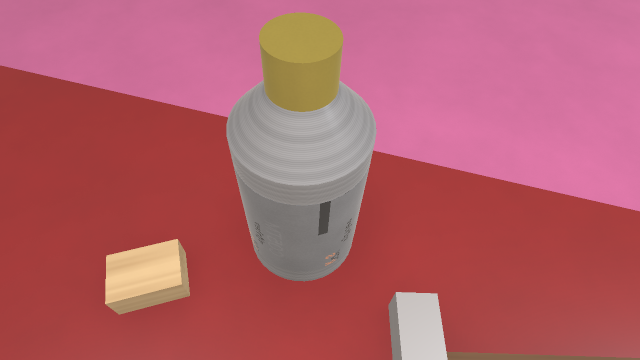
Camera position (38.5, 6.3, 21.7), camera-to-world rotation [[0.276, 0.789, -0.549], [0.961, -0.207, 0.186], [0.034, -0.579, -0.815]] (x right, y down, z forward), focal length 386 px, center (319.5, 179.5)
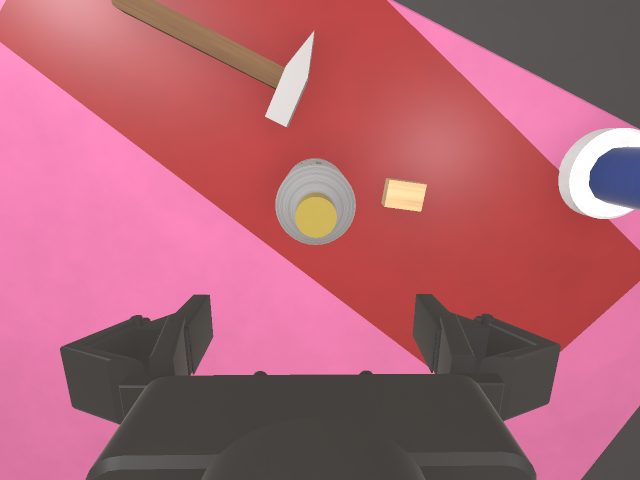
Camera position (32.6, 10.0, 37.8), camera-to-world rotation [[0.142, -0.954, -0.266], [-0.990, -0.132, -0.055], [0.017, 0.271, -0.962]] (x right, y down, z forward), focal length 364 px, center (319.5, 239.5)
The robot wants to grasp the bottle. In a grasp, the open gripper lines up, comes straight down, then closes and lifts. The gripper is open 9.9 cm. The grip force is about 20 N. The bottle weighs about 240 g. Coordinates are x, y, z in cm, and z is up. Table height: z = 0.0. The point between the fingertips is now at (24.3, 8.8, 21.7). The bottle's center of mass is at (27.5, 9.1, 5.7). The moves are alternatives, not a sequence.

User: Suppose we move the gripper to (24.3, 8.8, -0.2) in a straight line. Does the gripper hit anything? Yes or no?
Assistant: Yes

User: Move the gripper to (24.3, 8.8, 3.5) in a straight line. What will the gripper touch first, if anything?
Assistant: The bottle

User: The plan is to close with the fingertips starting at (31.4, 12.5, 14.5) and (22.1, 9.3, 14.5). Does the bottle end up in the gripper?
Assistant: No

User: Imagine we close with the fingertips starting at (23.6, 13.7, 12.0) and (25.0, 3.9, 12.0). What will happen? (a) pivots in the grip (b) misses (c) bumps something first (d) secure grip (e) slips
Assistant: b

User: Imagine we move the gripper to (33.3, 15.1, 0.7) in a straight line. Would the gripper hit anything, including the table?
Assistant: Yes.

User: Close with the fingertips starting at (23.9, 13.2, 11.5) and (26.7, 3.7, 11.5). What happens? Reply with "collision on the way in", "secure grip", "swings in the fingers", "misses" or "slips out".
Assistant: slips out
